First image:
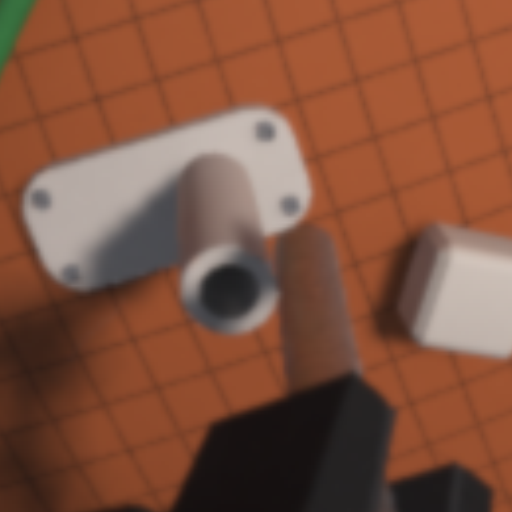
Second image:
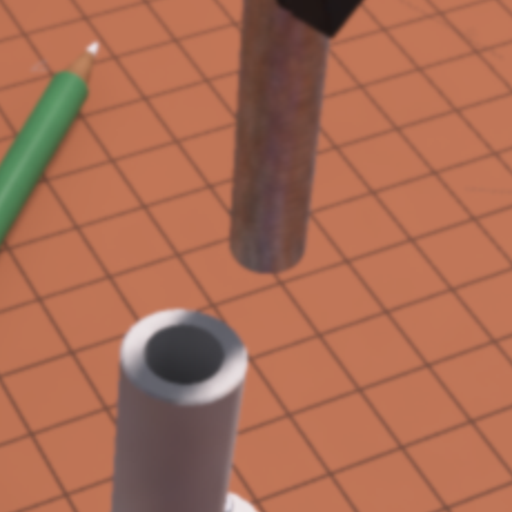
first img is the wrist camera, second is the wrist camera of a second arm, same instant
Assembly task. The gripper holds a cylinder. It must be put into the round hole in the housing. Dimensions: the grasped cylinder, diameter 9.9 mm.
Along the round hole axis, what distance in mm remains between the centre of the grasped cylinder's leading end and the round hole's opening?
8 mm
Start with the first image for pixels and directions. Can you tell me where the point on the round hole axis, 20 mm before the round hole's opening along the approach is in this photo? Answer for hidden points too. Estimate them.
[238, 348]
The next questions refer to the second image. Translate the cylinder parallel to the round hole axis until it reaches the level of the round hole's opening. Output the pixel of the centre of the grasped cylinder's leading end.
[260, 289]
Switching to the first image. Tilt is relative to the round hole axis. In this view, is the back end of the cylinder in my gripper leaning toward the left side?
Yes
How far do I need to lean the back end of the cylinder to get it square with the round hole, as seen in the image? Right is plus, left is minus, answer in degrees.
4.9°
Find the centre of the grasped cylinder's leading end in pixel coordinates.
[304, 251]
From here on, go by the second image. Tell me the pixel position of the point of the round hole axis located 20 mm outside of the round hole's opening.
[195, 241]
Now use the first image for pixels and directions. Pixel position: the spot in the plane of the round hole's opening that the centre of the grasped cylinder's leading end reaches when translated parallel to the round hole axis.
[298, 232]
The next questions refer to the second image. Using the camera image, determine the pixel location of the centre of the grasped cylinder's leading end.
[267, 244]
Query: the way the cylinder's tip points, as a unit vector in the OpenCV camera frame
[0.03, 0.53, 0.85]
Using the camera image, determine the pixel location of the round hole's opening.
[183, 354]
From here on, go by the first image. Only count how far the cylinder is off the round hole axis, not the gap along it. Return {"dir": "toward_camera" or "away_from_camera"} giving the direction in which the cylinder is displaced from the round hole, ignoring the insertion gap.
{"dir": "toward_camera"}
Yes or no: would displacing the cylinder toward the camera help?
No
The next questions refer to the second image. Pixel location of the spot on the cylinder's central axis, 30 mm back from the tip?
[282, 73]
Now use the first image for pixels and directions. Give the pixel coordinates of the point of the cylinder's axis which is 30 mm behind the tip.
[320, 358]
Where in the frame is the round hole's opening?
[229, 292]
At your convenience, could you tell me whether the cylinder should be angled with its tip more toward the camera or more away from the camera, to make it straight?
Away
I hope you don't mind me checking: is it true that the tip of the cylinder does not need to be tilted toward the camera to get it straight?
Yes
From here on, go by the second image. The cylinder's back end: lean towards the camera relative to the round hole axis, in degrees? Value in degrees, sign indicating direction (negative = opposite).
+6.1
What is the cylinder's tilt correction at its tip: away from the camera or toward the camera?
The tip needs 6.1° toward the camera.
